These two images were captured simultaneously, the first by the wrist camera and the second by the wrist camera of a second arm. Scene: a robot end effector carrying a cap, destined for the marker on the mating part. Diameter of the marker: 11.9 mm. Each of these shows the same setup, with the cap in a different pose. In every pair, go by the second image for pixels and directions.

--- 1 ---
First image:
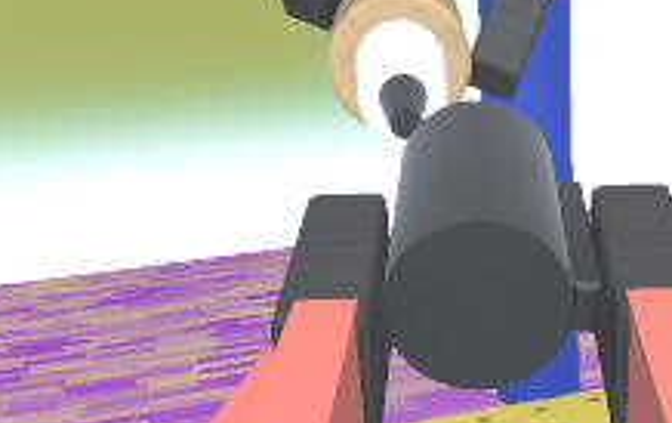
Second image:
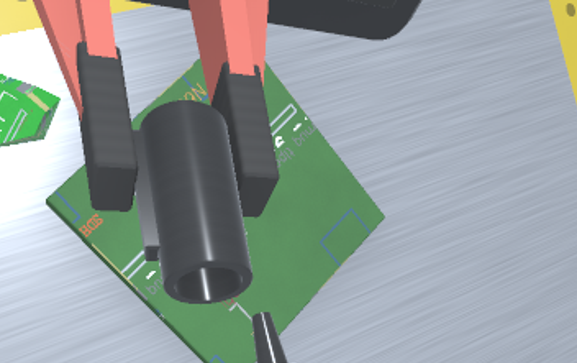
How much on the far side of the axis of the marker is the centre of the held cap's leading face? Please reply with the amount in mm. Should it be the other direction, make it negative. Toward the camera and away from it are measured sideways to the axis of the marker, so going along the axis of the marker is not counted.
1
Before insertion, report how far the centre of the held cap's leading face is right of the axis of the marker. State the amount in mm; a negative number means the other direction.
-8
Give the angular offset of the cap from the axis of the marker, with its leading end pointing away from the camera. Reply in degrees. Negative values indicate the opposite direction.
-5
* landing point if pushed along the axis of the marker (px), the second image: (218, 326)

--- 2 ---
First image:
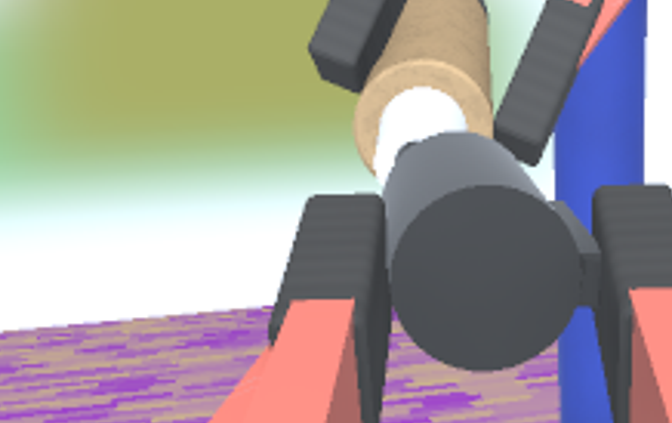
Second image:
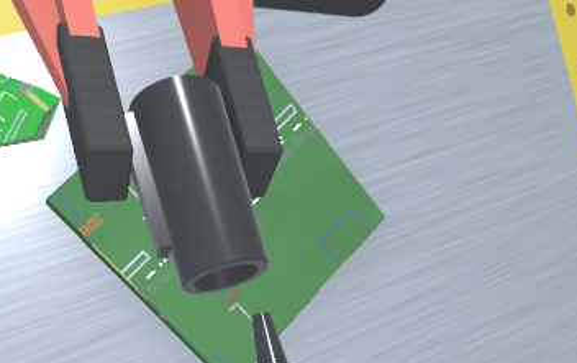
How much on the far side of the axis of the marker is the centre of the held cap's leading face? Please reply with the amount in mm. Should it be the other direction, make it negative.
-2
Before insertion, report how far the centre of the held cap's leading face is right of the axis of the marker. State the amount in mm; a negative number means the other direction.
-5
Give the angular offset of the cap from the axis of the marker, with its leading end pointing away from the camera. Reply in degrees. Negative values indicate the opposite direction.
7
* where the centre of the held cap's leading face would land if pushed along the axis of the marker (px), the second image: (235, 317)
